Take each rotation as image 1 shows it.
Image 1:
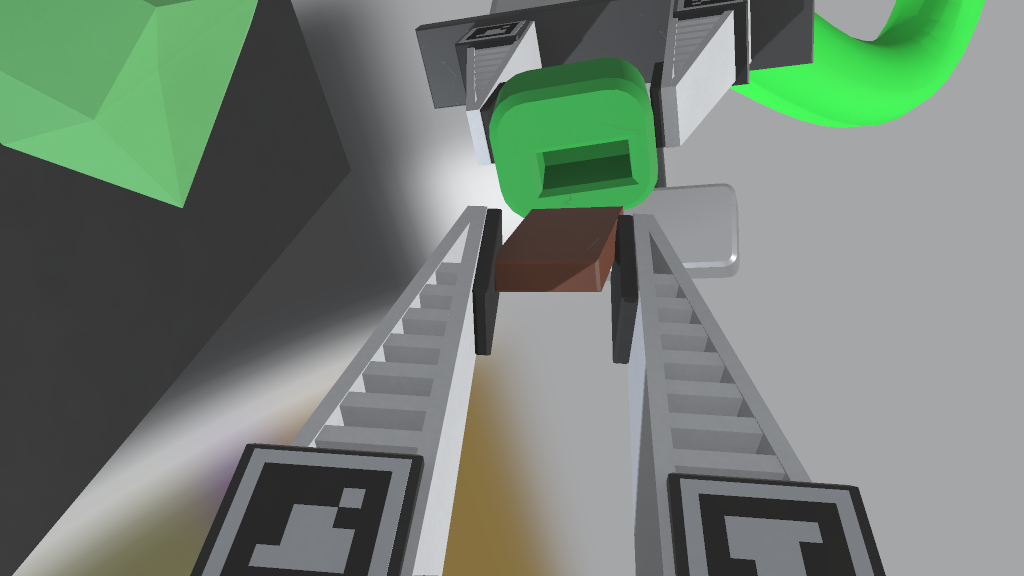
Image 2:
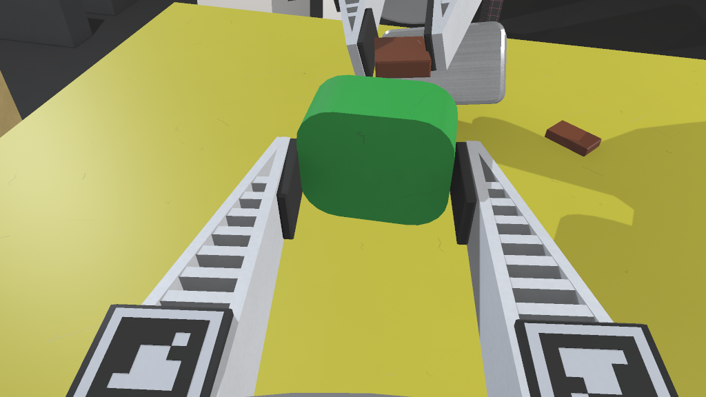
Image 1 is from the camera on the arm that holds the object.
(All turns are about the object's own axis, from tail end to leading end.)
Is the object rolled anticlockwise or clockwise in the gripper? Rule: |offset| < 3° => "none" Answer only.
anticlockwise
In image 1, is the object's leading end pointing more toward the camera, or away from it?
away
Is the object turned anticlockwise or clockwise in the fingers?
anticlockwise
